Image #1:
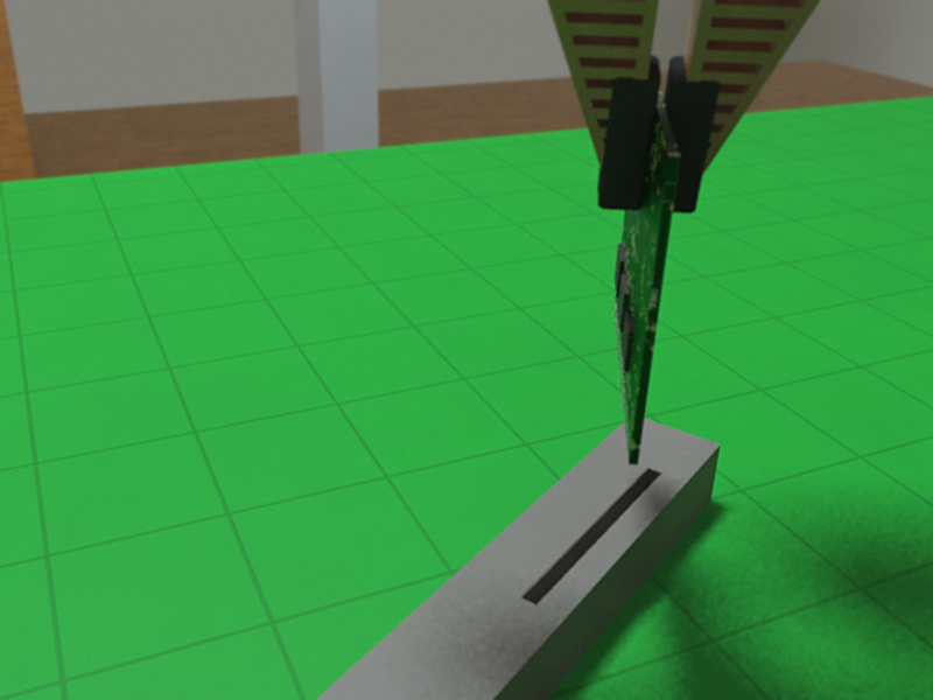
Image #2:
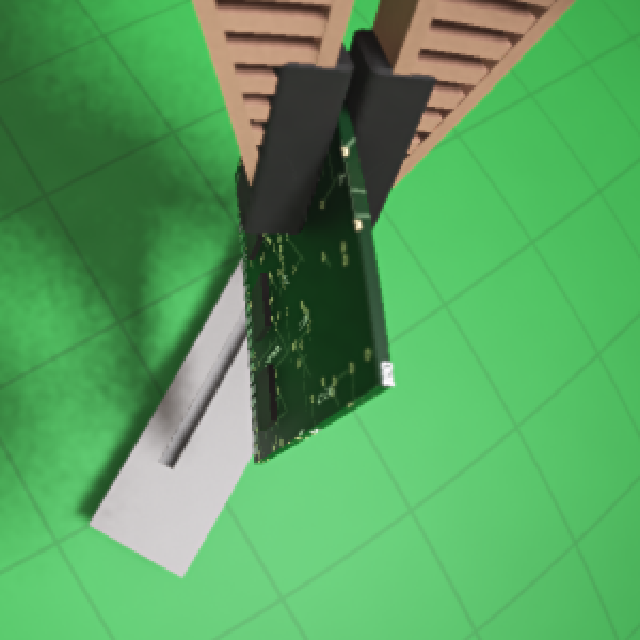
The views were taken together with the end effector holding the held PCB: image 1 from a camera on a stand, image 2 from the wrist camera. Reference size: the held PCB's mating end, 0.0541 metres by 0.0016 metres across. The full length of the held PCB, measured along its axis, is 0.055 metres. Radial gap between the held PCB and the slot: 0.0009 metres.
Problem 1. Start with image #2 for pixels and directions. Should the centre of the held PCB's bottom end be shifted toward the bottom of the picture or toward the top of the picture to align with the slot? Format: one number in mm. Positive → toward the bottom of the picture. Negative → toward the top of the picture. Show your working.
Bottom at (249, 309), slot at (226, 357)
Gap along the axis ≈ 36.6 mm
Pushed straight in, it lands at (219, 352)
Its miss has a component of 5.5 px toward the top of the picture
Scale that way ≈ 4.3 px/mm
Offset = 5.5 / 4.3 = 1.3 mm
Answer: 1.3

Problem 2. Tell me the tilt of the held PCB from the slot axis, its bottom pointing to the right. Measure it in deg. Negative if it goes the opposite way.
0

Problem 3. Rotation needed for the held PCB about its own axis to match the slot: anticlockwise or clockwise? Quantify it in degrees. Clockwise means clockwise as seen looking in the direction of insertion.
clockwise, 30°
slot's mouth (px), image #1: (598, 528)
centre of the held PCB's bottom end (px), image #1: (624, 379)
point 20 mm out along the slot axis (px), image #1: (607, 448)
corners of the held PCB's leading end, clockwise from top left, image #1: (613, 313), (621, 314), (637, 463), (628, 462)
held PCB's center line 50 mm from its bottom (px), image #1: (654, 127)
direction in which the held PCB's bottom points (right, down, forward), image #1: [-0.02, 0.86, 0.52]
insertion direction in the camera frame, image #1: [-0.03, 0.89, 0.45]
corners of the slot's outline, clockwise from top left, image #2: (273, 255), (285, 261), (172, 468), (159, 461)
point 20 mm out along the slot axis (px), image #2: (242, 337)
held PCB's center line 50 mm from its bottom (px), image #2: (332, 150)
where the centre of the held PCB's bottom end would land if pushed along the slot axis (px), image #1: (607, 532)

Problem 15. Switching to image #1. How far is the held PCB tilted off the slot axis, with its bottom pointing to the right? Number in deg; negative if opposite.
0
